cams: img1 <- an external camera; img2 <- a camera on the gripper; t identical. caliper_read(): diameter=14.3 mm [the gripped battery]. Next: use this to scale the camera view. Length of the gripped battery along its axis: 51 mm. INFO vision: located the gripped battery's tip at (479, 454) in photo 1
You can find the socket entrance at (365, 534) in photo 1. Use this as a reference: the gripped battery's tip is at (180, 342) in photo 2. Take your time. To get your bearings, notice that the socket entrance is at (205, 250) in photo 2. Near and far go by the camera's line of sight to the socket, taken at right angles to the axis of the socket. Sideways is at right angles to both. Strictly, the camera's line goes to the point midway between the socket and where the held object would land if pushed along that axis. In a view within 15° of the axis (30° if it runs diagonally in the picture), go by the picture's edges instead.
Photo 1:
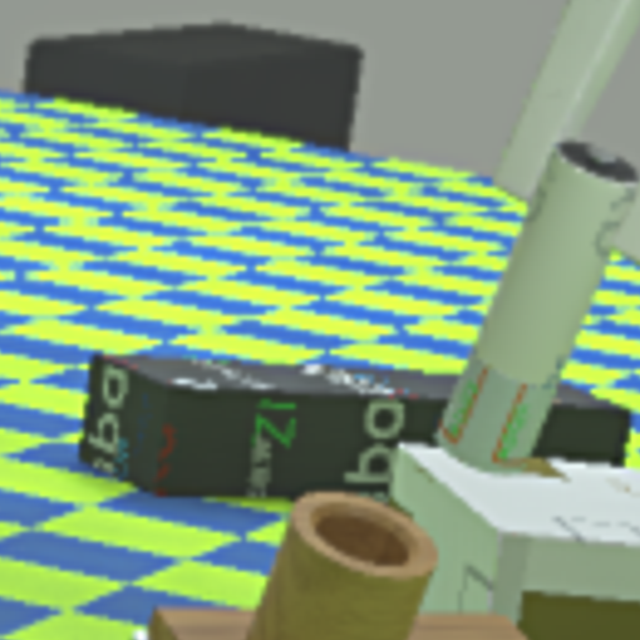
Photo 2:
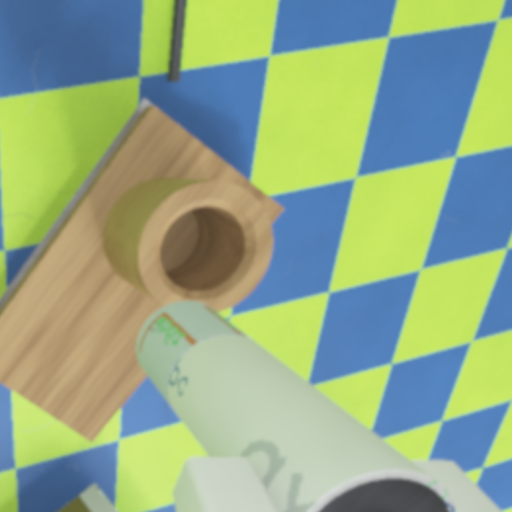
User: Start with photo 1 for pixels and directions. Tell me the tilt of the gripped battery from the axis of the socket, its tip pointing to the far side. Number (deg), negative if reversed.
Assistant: -5

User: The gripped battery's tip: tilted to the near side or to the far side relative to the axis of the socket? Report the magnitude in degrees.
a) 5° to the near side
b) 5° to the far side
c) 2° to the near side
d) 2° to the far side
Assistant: a

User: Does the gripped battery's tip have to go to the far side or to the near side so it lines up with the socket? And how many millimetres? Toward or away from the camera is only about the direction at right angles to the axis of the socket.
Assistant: 9.3 mm to the near side

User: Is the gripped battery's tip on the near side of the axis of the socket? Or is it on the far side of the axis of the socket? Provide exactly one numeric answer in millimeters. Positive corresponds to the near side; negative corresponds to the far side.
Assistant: -9.3

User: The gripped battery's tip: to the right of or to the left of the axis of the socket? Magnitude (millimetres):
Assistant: 11.9 mm right

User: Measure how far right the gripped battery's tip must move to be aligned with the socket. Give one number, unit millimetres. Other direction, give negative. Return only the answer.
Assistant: -11.9

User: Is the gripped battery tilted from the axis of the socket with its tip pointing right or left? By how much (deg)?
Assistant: 1° left

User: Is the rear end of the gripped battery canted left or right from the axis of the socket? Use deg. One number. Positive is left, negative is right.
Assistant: -1
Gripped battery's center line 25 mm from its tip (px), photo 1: (538, 310)
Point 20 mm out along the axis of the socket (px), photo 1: (406, 423)
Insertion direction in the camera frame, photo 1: [-0.31, 0.81, 0.49]
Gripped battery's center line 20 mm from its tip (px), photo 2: (232, 396)
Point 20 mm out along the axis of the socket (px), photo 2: (258, 268)
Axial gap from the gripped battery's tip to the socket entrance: 14.9 mm
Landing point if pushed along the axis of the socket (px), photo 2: (151, 320)
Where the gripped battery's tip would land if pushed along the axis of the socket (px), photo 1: (447, 536)

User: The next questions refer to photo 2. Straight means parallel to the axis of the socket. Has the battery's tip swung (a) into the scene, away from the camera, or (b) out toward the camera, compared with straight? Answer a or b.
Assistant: b

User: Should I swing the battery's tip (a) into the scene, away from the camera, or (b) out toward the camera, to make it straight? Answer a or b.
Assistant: a
